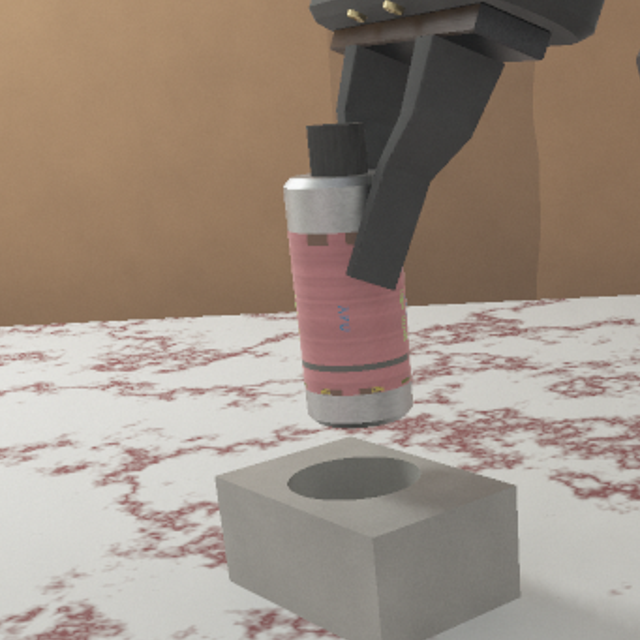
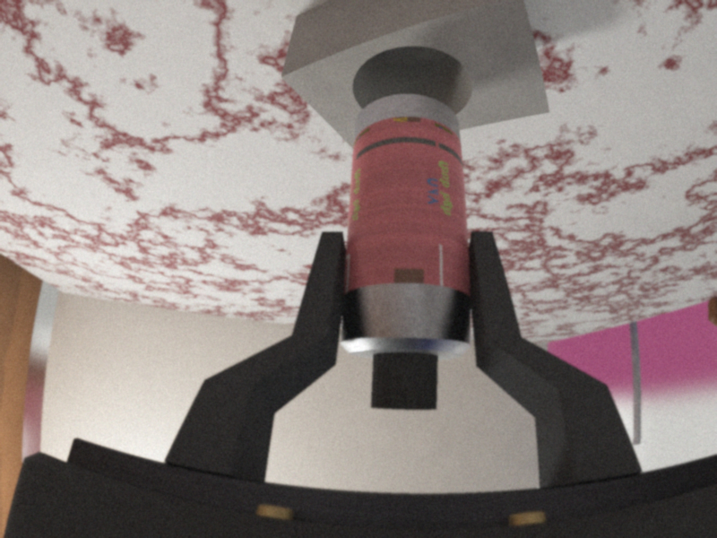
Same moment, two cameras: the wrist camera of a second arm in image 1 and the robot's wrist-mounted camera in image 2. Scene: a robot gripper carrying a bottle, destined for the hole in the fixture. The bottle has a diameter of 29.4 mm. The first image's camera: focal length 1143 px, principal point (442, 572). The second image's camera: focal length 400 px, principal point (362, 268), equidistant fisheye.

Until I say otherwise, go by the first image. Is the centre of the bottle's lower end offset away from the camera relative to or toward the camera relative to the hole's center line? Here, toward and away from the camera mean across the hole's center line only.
Away
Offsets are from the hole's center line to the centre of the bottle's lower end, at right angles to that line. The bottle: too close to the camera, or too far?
Too far
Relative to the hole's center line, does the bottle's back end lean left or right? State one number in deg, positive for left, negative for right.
0
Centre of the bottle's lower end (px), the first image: (361, 415)
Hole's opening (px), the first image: (354, 477)
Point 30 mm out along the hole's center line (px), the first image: (344, 372)
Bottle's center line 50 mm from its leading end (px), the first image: (344, 229)
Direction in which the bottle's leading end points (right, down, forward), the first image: [0.06, 0.92, 0.40]
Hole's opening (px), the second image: (412, 90)
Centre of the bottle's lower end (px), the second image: (407, 123)
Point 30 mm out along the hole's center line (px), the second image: (414, 169)
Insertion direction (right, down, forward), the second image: [0.05, -0.95, 0.31]
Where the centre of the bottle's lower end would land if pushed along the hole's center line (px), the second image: (406, 81)
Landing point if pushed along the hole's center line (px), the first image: (366, 473)
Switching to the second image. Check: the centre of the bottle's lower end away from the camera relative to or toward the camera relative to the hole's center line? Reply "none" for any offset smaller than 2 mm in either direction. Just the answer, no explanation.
Toward
